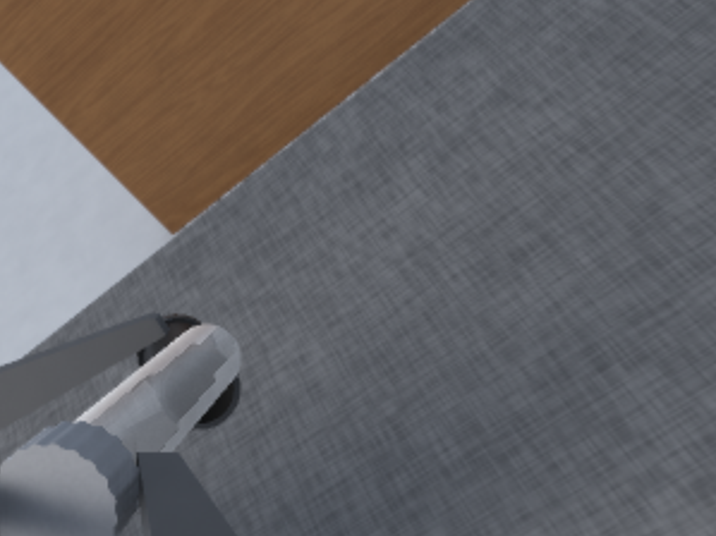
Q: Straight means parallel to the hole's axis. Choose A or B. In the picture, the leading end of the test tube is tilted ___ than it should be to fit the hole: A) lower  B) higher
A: B
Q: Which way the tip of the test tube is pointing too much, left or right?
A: It points too much to the right.
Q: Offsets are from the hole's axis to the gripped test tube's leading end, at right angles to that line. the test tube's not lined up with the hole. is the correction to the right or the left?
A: to the left
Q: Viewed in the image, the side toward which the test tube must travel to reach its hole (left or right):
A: Left
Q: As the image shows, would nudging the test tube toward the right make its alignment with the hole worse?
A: Yes
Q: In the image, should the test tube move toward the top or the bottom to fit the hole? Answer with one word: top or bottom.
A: bottom
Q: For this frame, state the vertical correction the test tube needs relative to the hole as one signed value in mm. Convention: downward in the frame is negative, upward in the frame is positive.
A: -8.6 mm
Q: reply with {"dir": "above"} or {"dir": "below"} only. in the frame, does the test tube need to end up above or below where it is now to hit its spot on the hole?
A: {"dir": "below"}
